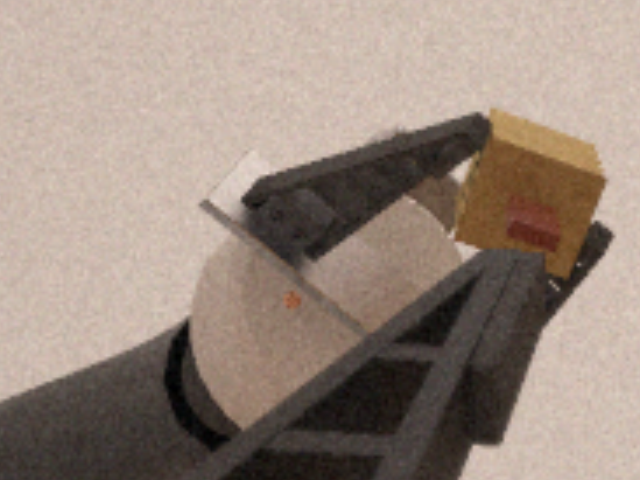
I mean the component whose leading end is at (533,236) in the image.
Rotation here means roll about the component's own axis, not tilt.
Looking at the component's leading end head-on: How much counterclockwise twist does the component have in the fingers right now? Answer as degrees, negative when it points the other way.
23
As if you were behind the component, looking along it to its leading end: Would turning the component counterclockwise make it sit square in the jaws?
yes
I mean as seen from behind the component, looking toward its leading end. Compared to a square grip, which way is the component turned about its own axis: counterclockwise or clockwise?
clockwise
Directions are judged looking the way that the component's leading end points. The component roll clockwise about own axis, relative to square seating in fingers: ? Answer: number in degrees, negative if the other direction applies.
23
